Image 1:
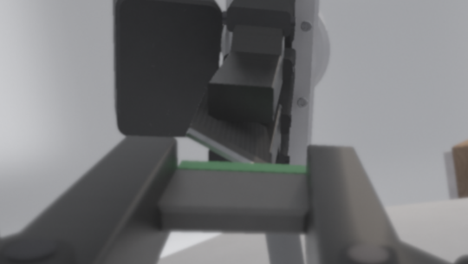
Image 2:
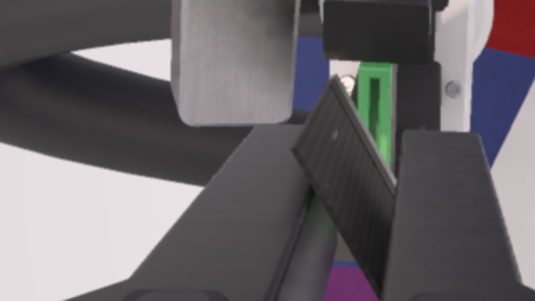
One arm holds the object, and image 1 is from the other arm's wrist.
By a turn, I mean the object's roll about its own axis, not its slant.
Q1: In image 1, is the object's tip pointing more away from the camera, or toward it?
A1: toward

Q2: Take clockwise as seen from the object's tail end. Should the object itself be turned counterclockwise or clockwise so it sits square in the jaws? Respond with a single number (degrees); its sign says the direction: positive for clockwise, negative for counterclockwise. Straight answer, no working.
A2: 29

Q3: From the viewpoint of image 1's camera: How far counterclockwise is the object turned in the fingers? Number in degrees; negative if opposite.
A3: -29

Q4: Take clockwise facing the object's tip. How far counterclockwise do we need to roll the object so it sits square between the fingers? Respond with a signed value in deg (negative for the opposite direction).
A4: 29

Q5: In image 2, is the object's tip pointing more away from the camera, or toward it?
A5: away

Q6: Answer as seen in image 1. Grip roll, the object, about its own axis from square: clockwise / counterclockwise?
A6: clockwise
